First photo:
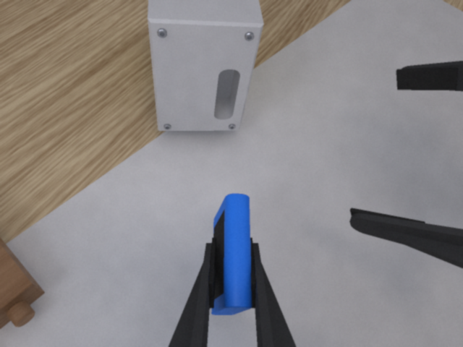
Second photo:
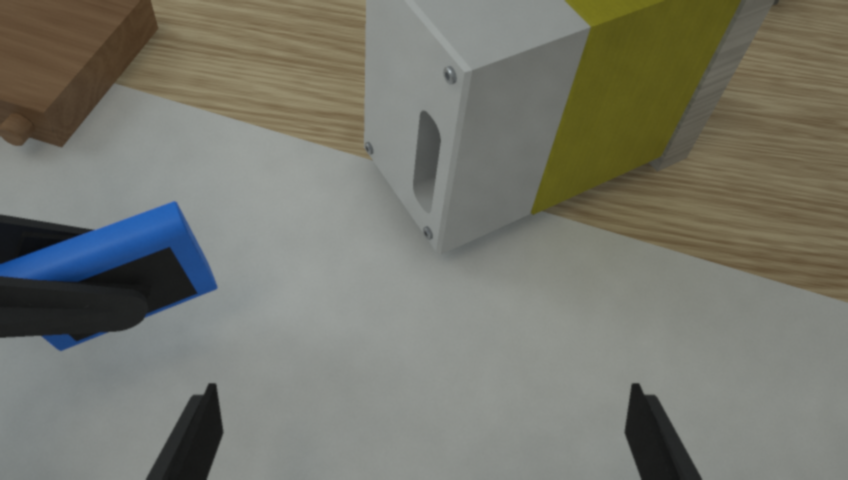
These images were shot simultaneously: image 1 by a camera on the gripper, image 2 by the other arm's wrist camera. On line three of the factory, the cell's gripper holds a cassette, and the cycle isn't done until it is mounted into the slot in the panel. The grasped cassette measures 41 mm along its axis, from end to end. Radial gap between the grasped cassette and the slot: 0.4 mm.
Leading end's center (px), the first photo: (230, 208)
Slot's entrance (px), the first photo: (226, 96)
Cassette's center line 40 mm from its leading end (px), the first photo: (229, 308)
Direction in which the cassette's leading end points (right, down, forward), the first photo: [0.00, -0.90, 0.44]
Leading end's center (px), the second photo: (198, 247)
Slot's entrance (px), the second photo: (425, 164)
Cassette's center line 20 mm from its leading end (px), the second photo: (118, 278)
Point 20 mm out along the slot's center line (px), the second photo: (360, 191)
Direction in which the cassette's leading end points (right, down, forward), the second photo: [0.90, -0.37, 0.22]
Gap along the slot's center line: 63.0 mm
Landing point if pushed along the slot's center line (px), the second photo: (418, 159)
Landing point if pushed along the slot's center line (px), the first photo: (218, 98)
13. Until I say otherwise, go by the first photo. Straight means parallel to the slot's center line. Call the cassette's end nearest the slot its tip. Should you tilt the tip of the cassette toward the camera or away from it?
away
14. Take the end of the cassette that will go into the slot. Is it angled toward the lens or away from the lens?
Toward the lens
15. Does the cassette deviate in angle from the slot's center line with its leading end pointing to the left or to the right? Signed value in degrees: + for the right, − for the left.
6
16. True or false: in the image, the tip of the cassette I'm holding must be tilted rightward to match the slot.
False
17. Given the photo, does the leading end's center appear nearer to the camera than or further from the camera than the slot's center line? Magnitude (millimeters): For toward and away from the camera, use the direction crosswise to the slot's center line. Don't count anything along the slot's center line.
Further, 1.0 mm
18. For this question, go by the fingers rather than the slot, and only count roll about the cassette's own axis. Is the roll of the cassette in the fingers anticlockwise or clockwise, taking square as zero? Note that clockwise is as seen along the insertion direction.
Clockwise
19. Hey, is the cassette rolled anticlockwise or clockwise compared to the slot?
Clockwise
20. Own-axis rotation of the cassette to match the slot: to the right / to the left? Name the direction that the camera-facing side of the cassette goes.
Left
